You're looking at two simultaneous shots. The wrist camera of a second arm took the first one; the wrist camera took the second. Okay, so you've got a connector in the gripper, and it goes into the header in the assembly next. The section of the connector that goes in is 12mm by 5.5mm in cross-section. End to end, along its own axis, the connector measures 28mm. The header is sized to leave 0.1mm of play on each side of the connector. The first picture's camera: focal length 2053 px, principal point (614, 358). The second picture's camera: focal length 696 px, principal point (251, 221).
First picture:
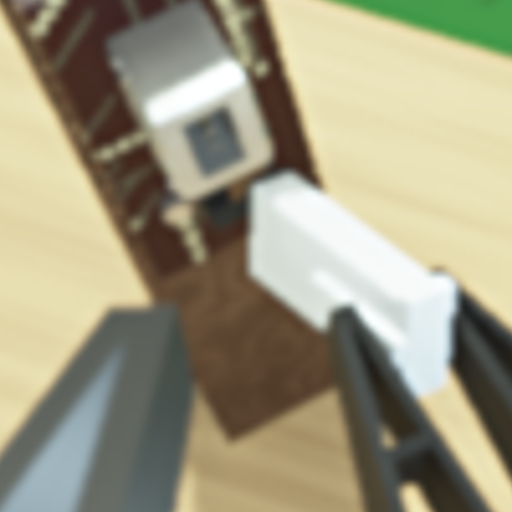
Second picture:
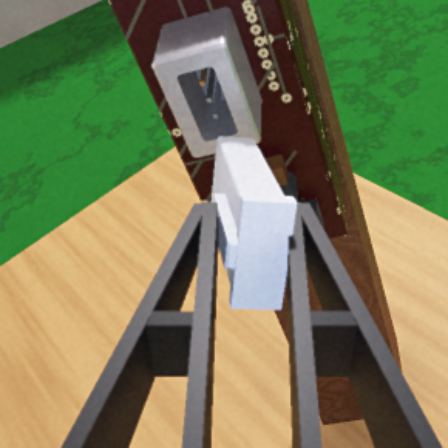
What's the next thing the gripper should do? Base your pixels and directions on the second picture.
Swing the connector's back end 8° to the left and 19° further from the camera, pivoting on its tip. Turn it 25° anticlockwise, as seen from its back end. Shift the connector 0.0045 m to the left and 0.0068 m nearer to the camera. Then push it straight in.

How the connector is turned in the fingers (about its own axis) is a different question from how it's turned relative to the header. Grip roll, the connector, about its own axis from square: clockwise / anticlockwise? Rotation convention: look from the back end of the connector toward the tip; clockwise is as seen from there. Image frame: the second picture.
clockwise
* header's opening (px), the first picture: (215, 142)
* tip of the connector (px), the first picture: (270, 222)
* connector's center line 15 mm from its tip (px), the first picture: (353, 286)
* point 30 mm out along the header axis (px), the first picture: (339, 351)
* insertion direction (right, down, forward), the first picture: [-0.51, -0.78, 0.37]
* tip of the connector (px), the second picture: (231, 175)
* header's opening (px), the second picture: (208, 105)
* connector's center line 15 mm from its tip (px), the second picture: (246, 214)
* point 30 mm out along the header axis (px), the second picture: (190, 243)
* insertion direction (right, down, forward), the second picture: [0.02, -0.67, 0.75]
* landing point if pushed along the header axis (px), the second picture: (234, 145)
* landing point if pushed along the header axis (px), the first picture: (240, 172)
